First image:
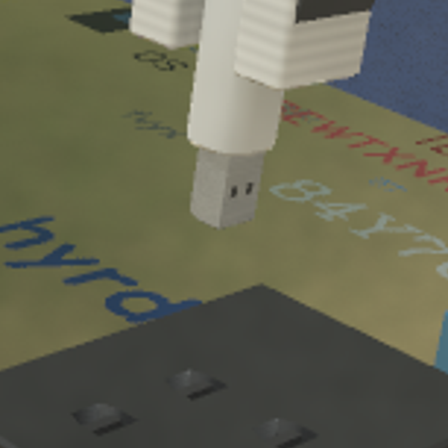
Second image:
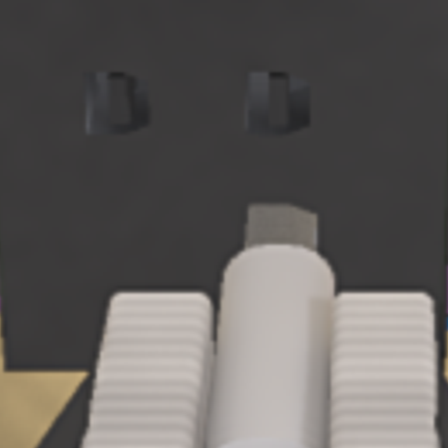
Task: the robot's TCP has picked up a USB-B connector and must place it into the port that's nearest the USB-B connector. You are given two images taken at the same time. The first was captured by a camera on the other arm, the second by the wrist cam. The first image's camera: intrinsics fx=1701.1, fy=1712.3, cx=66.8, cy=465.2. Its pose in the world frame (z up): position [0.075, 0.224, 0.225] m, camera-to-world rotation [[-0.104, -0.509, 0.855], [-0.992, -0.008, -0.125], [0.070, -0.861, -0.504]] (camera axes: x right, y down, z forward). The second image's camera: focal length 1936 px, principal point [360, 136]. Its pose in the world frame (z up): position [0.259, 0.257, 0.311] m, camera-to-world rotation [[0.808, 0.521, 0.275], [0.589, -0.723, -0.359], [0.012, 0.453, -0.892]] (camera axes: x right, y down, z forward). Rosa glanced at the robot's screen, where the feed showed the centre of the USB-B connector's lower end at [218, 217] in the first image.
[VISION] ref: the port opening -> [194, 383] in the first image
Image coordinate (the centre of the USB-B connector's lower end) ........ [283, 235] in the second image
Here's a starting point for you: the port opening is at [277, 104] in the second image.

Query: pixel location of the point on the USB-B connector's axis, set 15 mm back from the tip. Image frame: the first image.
[233, 123]
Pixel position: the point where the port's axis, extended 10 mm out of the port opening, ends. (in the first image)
[201, 327]
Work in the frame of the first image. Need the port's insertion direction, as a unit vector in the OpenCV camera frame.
[-0.07, 0.86, 0.50]
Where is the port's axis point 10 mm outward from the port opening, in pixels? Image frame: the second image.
[275, 141]
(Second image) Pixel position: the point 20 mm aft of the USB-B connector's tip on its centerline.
[276, 340]
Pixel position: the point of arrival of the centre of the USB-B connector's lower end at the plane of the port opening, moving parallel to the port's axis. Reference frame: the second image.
[289, 123]
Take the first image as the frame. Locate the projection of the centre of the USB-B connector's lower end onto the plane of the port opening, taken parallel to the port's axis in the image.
[199, 376]
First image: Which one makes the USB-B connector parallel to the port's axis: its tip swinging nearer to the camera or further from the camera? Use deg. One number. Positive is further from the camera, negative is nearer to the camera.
1
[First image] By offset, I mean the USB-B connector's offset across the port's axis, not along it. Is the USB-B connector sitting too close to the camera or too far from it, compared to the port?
Too far
